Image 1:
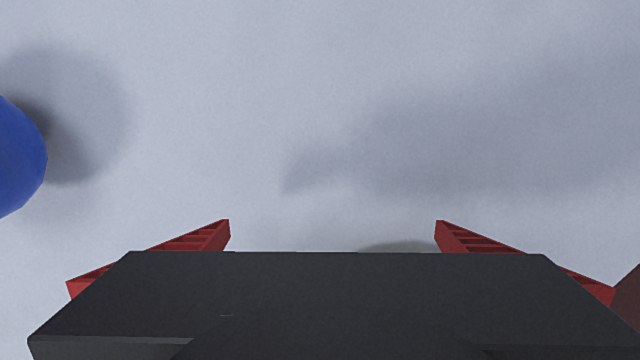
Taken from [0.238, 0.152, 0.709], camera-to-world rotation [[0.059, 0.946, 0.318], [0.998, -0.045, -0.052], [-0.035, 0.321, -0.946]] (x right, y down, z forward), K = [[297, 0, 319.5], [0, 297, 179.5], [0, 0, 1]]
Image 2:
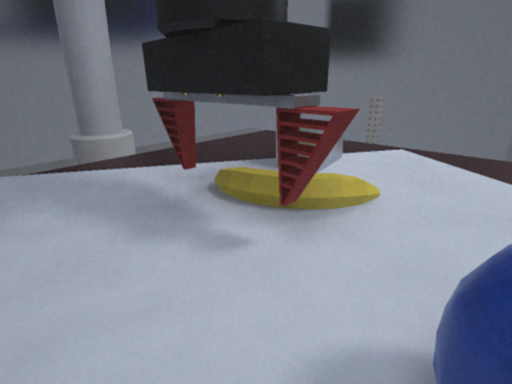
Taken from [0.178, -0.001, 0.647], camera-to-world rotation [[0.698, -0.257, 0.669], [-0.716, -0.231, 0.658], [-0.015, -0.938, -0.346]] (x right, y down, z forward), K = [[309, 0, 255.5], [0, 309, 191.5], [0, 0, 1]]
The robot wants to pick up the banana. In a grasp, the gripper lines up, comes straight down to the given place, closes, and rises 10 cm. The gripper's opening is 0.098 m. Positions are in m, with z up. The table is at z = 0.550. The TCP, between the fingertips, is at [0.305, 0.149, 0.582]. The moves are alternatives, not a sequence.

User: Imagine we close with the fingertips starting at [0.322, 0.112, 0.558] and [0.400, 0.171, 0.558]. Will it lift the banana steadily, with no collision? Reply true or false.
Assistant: true

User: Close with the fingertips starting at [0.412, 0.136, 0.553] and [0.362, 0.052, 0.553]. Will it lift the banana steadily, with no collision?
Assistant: Yes.

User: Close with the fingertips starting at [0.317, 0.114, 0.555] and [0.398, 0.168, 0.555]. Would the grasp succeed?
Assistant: Yes.

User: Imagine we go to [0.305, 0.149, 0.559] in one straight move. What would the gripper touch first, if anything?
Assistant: Nothing

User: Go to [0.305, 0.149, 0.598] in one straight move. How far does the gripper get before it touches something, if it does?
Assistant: All the way

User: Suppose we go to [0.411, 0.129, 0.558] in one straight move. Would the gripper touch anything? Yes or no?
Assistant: Yes

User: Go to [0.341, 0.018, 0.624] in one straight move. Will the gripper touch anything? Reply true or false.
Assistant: false
